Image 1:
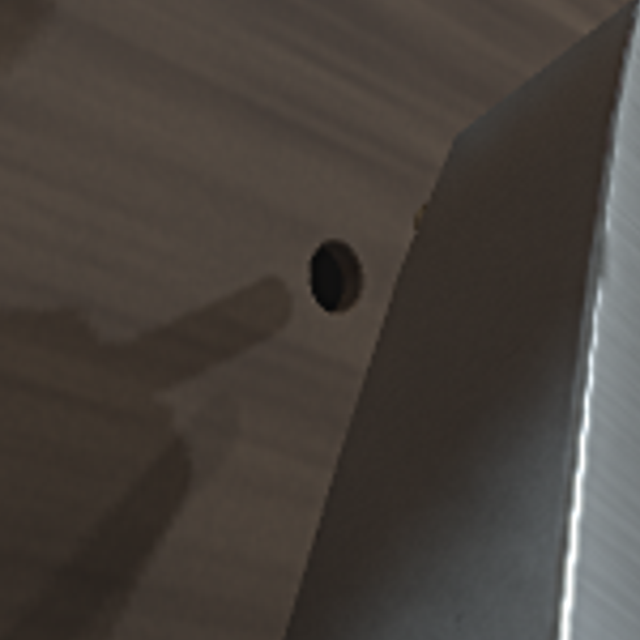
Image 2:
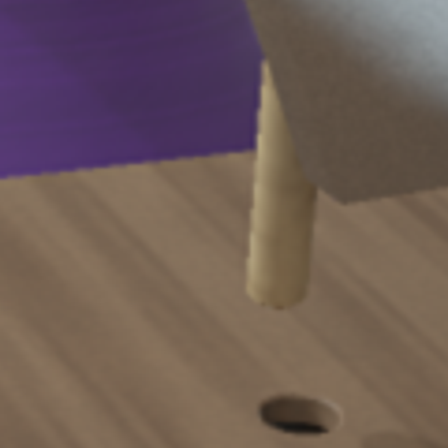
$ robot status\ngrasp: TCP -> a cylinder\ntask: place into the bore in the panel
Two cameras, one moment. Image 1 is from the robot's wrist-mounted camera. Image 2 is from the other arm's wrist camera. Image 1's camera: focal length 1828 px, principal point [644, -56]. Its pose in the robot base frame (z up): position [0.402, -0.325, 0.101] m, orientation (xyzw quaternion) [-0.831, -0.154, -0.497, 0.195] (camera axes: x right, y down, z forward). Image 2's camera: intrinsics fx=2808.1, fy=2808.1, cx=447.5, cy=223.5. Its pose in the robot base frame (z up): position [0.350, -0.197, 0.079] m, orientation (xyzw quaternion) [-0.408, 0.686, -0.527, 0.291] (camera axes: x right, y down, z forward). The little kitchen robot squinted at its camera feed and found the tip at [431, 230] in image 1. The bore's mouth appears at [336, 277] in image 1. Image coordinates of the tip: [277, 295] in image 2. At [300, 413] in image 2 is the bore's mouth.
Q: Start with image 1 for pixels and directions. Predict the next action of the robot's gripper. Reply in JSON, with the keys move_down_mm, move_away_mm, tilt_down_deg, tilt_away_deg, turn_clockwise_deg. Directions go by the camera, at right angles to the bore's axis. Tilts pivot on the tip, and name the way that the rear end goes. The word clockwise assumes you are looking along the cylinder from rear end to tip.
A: {"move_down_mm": 2.1, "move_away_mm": -1.5, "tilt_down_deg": 9, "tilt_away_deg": 6, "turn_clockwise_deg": 0}
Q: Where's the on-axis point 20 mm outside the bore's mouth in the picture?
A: [532, 238]
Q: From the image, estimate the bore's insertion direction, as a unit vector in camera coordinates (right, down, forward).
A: [-0.80, 0.24, 0.55]
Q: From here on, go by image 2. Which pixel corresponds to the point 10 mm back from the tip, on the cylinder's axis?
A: [287, 172]
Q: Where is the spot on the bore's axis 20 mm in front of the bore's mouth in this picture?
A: [327, 147]
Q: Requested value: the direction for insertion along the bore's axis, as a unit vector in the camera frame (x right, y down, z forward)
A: [-0.11, 0.91, 0.41]
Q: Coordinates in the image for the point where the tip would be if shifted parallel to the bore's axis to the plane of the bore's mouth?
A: [265, 416]
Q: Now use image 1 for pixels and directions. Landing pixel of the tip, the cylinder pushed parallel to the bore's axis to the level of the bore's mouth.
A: [345, 249]
